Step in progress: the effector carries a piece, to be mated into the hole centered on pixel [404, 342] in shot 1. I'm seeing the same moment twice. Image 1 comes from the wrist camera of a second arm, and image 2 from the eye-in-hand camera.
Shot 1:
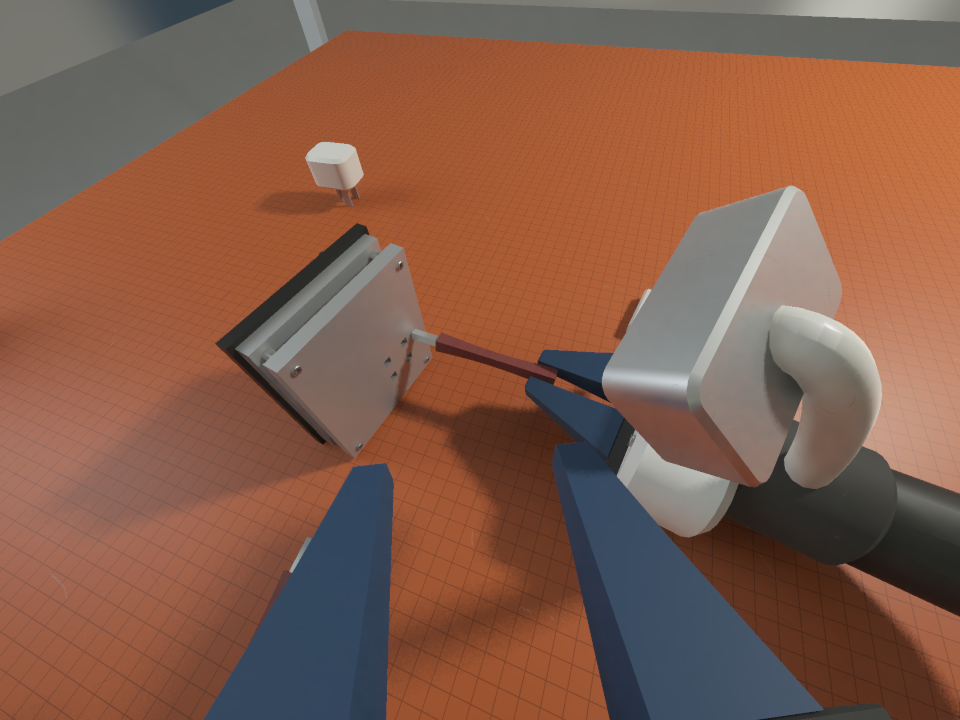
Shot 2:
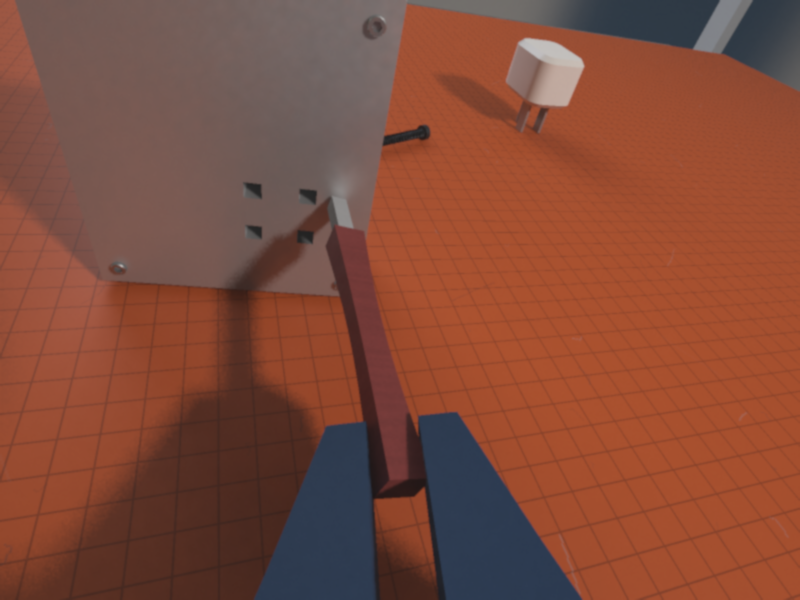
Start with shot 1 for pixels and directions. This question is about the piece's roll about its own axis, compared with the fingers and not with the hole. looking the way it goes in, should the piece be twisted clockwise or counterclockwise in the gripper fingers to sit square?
counterclockwise

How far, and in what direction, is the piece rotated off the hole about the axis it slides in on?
14 degrees clockwise

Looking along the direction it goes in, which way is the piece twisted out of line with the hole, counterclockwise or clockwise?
It's twisted 14° clockwise out of line.

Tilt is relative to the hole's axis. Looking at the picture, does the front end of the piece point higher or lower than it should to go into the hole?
lower

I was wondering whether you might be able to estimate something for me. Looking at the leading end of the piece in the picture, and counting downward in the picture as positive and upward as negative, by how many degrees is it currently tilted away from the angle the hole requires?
+6°

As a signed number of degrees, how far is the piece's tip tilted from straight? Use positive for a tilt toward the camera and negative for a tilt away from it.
+5°

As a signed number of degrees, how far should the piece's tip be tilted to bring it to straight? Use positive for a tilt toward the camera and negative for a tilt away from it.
-5°

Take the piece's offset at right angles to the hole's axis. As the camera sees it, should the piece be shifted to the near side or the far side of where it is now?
the near side

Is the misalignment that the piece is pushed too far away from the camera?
Yes
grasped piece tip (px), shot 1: x=413, y=333
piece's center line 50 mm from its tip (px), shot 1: x=500, y=361
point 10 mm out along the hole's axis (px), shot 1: x=419, y=349
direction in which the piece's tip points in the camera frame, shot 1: [-0.93, -0.30, 0.22]
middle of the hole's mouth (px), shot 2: x=307, y=197
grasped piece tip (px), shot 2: x=336, y=203
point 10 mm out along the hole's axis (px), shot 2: x=306, y=218
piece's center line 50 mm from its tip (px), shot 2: x=370, y=349
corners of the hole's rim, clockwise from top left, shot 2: x=299, y=188, x=317, y=190, x=316, y=205, x=298, y=203
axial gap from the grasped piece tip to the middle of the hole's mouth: 0 mm
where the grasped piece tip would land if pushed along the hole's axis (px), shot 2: x=336, y=202
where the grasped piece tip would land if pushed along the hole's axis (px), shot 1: x=412, y=333

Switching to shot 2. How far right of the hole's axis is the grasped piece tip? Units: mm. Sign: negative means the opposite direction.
+8
